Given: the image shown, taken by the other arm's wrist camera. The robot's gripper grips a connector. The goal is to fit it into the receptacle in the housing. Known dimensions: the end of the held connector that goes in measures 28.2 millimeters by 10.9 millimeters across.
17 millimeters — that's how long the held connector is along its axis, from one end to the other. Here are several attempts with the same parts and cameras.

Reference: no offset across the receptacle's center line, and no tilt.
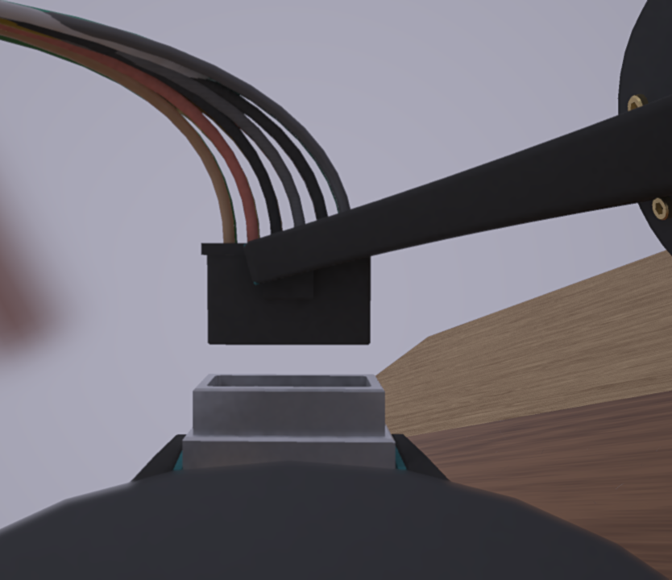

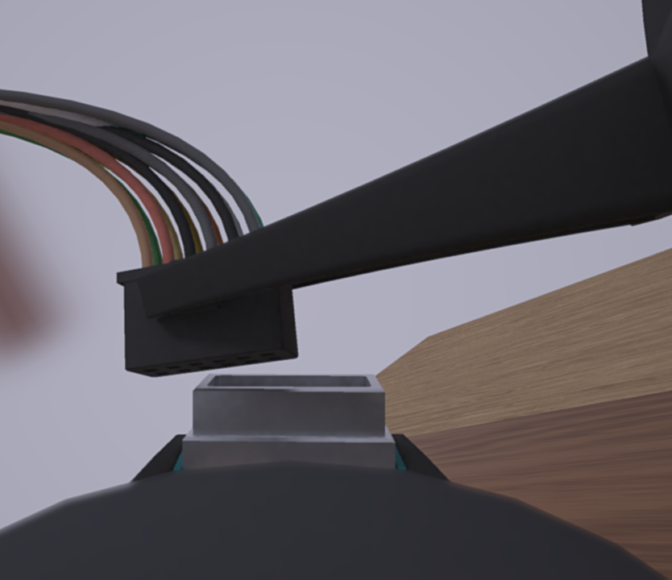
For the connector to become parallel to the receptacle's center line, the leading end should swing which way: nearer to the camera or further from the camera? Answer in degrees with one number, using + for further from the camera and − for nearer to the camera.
18.6
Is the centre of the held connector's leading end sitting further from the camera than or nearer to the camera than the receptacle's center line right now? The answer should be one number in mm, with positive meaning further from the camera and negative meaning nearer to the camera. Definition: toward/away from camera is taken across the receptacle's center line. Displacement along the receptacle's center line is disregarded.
-5.0
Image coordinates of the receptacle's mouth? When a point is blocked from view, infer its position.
(289, 380)

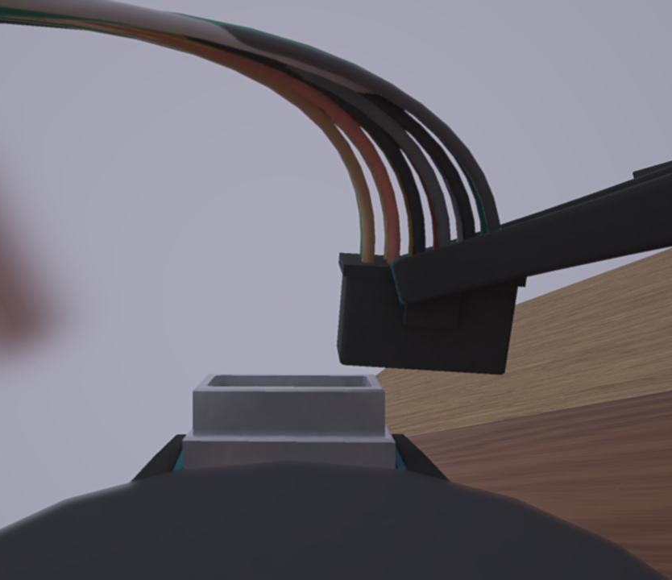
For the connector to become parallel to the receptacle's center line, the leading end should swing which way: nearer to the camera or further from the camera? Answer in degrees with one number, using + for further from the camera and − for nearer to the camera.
-10.8
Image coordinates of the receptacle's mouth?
(289, 380)

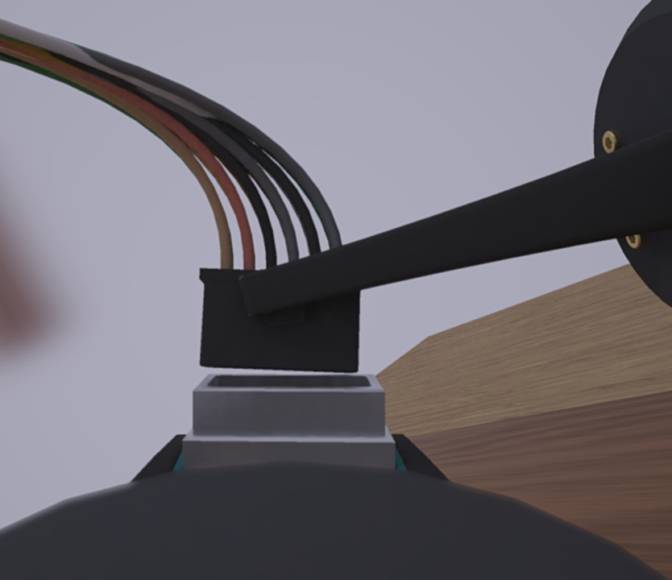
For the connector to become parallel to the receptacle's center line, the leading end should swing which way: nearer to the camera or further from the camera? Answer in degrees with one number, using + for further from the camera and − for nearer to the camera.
10.6
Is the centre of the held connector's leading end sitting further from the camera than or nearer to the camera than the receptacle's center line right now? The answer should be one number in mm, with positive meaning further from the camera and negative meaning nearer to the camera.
2.1
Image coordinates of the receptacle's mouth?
(289, 380)

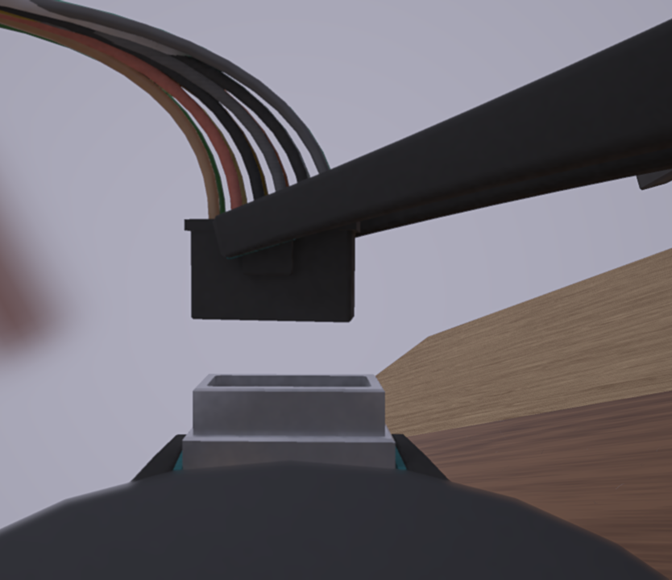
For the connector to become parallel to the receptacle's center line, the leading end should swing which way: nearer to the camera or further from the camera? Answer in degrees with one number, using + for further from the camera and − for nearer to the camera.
-0.8
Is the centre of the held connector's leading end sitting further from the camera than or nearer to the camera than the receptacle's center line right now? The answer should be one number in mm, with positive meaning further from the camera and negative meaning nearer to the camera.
0.2
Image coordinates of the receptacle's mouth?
(289, 380)

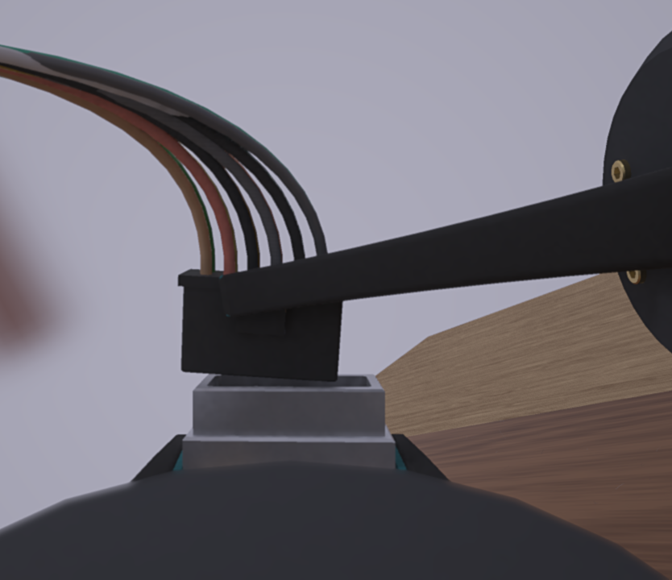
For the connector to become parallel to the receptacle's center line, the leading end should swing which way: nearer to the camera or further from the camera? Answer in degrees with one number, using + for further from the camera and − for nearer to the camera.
-5.6
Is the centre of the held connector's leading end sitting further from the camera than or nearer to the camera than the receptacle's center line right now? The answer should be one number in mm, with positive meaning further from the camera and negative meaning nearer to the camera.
3.6
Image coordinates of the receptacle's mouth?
(289, 380)
